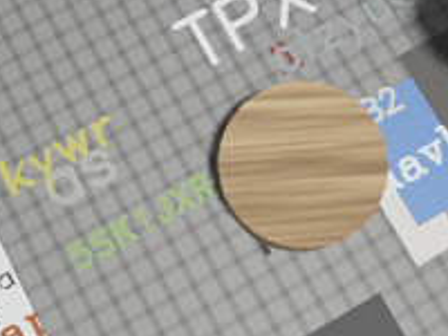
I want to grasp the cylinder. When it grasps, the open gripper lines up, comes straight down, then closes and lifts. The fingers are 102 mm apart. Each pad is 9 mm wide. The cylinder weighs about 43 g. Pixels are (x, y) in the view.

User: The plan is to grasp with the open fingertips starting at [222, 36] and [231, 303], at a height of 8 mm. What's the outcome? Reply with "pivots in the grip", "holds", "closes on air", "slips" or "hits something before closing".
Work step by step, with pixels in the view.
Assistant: Way in: clear.
The fingers overlap it by 17 mm from their tips.
They meet a corner or a slope.
That's too steep for friction to hold.
Answer: slips
